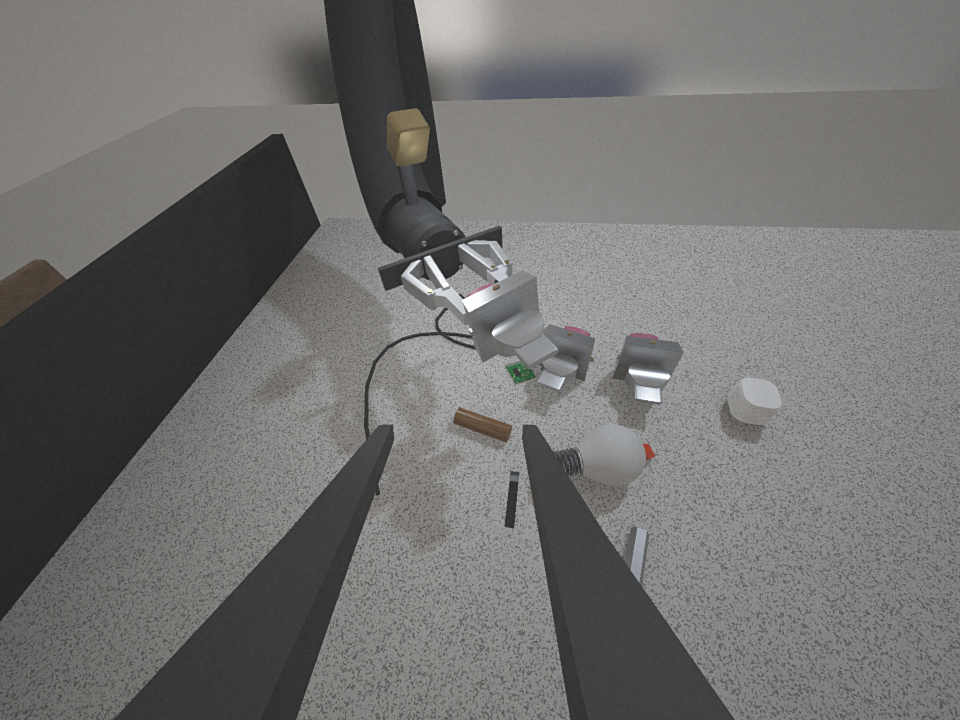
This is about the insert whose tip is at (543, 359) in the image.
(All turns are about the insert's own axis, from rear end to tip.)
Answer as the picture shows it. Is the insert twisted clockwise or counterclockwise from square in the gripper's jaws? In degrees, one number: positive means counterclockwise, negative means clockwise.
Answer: 6
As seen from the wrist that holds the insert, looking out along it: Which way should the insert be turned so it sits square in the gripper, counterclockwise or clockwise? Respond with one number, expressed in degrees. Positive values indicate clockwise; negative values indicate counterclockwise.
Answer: -6
